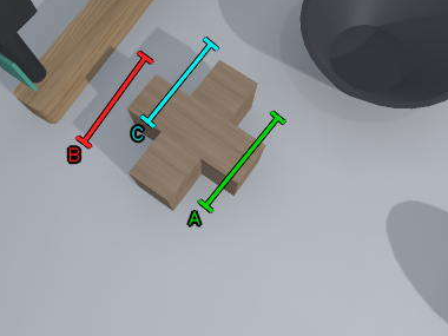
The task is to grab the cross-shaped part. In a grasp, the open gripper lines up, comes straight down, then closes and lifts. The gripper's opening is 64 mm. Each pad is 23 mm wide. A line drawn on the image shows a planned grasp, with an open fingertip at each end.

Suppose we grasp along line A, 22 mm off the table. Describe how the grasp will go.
It's held firmly, and lifts cleanly.
